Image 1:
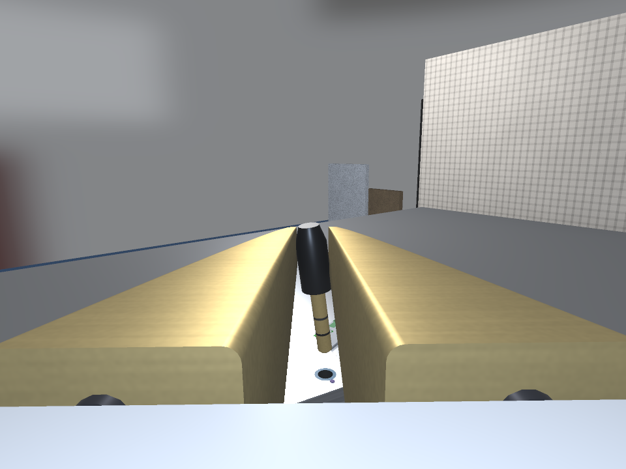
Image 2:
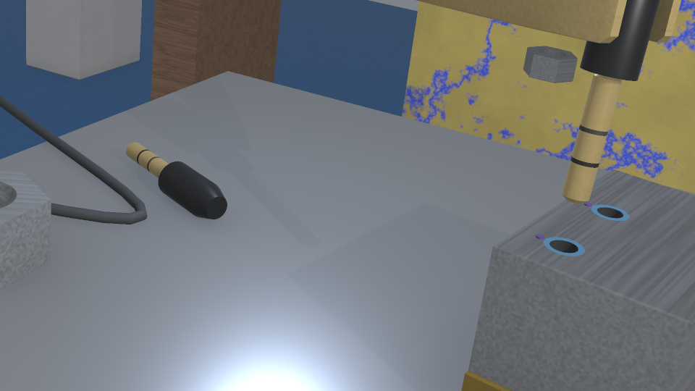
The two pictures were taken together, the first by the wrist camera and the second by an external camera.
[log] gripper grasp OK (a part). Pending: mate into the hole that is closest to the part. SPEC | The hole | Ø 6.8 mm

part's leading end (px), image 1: (325, 350)
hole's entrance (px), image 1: (325, 374)
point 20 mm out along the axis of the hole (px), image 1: (325, 333)
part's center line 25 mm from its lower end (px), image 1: (318, 299)
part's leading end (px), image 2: (574, 200)
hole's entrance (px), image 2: (563, 246)
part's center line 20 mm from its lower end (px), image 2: (597, 116)
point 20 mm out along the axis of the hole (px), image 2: (582, 167)
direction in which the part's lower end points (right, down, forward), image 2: [-0.19, 0.94, 0.28]
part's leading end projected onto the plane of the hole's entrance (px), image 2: (563, 246)
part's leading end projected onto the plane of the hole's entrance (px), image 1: (325, 374)
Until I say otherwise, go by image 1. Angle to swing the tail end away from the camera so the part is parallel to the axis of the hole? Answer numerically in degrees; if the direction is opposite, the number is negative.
4.0
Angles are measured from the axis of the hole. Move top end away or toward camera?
away
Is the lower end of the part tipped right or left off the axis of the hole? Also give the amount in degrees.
right, 6.3 degrees
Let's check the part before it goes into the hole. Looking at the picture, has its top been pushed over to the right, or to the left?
Left
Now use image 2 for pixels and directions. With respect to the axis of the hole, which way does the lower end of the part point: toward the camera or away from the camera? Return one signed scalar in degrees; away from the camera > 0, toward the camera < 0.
-7.2
